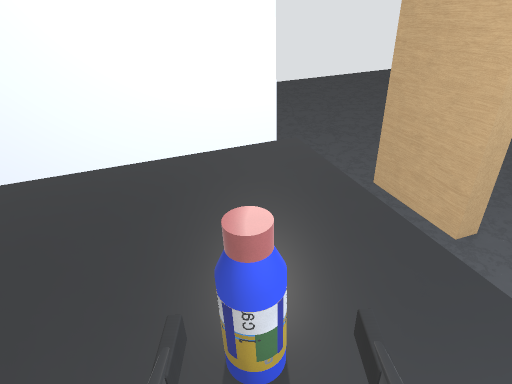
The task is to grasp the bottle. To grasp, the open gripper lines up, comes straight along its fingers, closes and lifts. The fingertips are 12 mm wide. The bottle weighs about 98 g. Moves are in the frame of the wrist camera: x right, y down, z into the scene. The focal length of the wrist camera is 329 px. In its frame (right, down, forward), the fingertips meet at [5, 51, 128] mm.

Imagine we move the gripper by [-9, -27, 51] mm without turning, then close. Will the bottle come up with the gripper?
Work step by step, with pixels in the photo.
Open fingertips: [189, 237] and [310, 233]
Their height above the table: 106 mm
Way in: clear.
The fingers overlap it by 13 mm from their tips.
Width at the pads: 27 mm
Once gripped, the pads press on it about 10° from head-on.
Weight: about 98 g
Center of mass: [252, 305]
The pads can hold that.
Answer: Yes

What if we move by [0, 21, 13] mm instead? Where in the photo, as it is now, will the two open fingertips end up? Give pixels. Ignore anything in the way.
[192, 363] and [346, 359]
